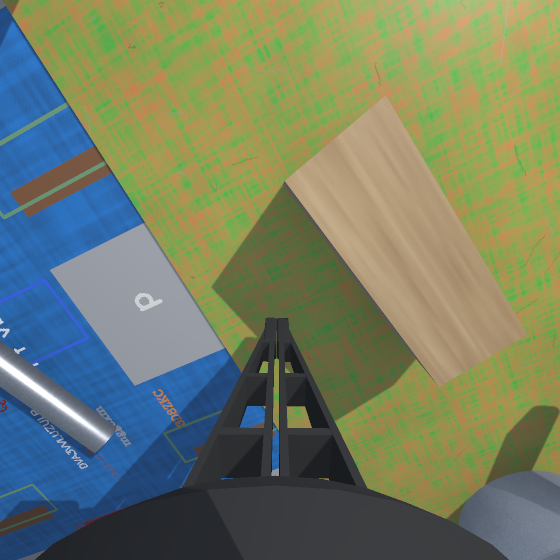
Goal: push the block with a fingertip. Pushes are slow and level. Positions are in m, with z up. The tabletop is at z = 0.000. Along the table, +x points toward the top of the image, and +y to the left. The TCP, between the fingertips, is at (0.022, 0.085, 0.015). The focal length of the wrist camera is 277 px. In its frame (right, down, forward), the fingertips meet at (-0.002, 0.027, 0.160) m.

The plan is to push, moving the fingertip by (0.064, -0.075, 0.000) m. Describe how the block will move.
It slides, and turns clockwise by about 35° (seen from above).

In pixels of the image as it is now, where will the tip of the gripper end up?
(423, 211)

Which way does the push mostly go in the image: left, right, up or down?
right

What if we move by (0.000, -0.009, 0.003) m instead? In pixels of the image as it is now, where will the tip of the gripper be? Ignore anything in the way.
(291, 328)

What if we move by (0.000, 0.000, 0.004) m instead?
(276, 329)

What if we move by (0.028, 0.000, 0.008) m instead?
(276, 285)
